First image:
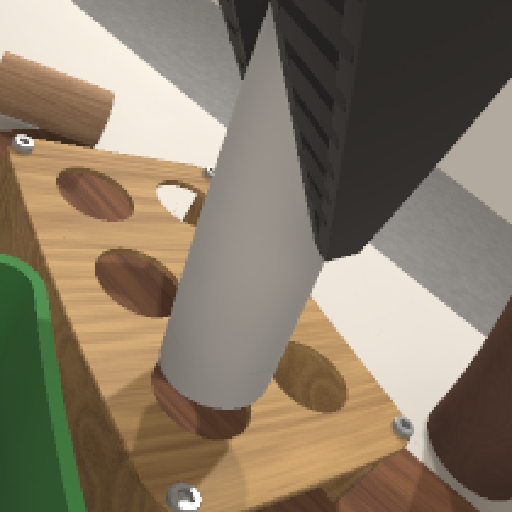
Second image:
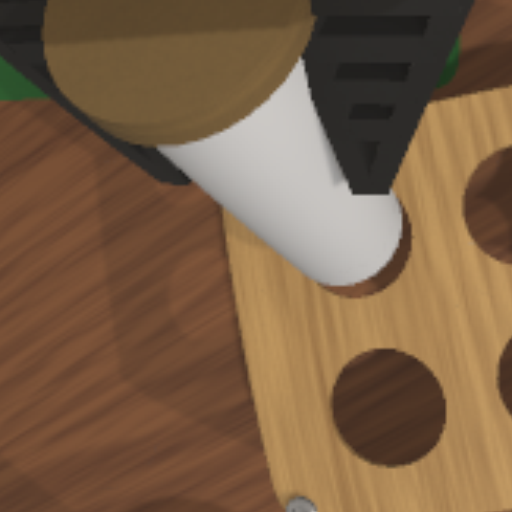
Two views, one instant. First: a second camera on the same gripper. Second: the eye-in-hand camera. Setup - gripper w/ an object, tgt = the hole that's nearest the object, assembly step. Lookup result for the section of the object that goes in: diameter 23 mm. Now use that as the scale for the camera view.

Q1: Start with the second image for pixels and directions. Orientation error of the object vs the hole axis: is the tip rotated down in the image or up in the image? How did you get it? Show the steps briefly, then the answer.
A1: Tip at (341, 225)
50 mm back along its center line: (258, 117)
If it were straight, that would be at (227, 192)
The difference has a component of 81.2 px up in the image
At about 8.01 px/mm, that's 81.2 / 8.01 = 10.1 mm
Its tail end leans asin(10.1 / 50) = 12° that way, so its tip points down in the image
Final answer: down

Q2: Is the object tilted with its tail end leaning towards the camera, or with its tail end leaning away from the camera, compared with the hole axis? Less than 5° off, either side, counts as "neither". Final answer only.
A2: neither
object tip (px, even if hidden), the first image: (213, 368)
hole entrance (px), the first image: (202, 394)
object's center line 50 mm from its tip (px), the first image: (294, 154)
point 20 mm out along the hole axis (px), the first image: (246, 333)
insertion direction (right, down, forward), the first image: [-0.52, 0.78, 0.34]
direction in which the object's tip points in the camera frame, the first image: [-0.34, 0.85, 0.41]
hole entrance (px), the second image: (353, 237)
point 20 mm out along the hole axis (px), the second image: (321, 229)
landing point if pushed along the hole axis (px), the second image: (354, 229)
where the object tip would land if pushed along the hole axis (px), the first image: (195, 393)

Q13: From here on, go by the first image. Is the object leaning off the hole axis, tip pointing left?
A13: no

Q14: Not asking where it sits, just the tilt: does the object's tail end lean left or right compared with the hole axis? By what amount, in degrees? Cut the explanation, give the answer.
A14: left, 11°

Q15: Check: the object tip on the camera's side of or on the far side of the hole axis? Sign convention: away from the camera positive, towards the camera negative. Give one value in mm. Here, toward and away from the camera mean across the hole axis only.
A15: -1.0
